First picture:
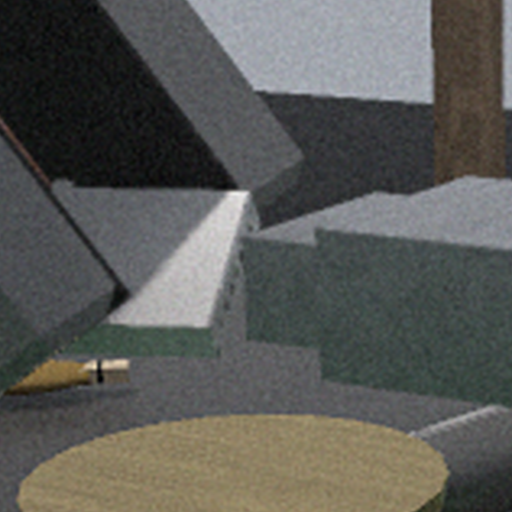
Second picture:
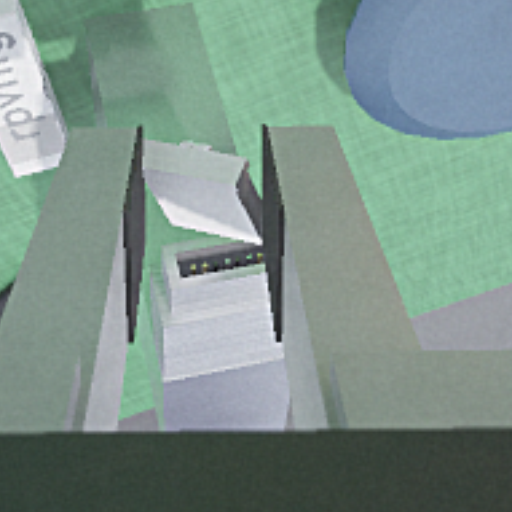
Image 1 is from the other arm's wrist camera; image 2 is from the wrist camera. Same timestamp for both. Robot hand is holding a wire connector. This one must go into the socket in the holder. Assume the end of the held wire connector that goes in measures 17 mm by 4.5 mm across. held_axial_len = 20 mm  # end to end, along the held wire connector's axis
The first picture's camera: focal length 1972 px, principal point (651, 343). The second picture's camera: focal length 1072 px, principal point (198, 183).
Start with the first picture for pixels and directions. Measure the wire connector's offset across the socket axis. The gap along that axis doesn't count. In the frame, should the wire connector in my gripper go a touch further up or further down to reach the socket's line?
up

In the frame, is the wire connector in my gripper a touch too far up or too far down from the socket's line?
down

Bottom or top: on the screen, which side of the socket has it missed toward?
bottom

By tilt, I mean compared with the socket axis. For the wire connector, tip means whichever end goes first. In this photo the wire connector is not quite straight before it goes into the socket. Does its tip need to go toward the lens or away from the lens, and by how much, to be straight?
Toward the lens, 17°

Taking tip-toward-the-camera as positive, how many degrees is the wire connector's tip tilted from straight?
-17 degrees

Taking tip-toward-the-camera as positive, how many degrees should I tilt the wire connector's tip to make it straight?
17 degrees

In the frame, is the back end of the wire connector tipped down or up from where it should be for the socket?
down

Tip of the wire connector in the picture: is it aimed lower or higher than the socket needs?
higher
